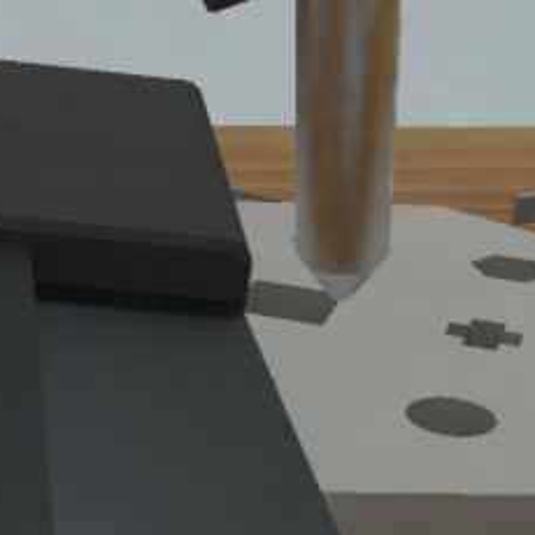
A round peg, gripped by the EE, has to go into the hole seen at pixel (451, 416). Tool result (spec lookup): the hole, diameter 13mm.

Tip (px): [340, 292]
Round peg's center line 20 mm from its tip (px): [344, 161]
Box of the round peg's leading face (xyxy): [328, 285, 353, 300]
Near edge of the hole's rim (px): [450, 436]
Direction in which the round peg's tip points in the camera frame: [0.06, 0.78, 0.62]
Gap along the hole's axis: 22.3 mm
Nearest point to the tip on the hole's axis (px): [470, 269]
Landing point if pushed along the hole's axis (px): [325, 446]

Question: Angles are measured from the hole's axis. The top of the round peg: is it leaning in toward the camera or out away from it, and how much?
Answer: In toward the camera, 16 degrees

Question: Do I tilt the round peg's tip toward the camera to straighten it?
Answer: Yes.

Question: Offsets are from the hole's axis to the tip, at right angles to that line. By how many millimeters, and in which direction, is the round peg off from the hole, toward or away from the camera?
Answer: 14.2 mm toward the camera

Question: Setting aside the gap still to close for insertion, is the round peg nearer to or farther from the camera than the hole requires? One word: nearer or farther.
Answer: nearer

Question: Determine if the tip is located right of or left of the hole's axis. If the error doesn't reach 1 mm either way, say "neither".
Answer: Left

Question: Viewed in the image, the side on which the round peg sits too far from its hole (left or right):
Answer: Left
